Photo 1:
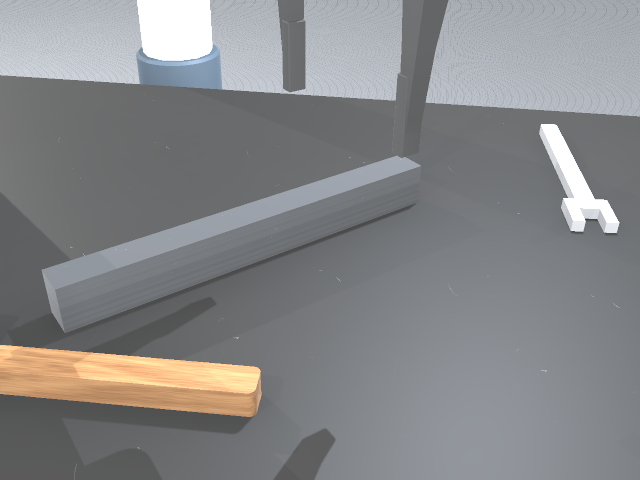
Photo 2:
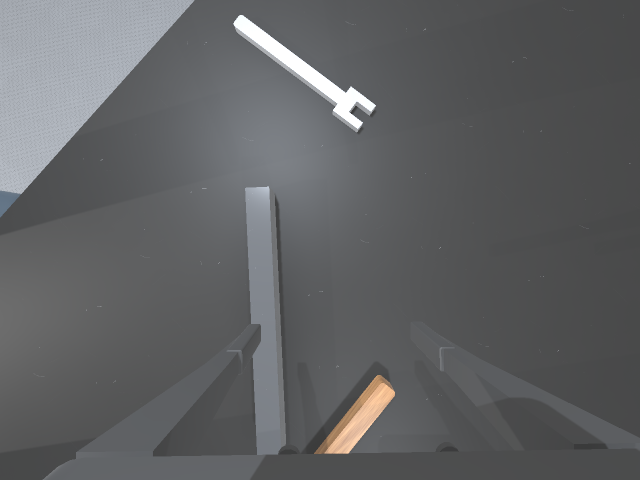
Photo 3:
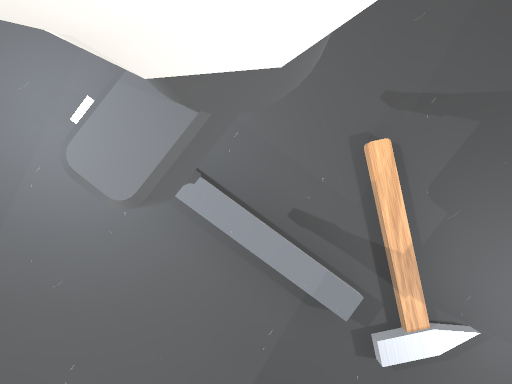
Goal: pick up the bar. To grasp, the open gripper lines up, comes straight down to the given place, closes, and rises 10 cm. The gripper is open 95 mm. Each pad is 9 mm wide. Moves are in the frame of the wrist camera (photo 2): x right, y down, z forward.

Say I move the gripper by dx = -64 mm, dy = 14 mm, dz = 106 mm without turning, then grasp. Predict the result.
It's held firmly, and lifts cleanly.
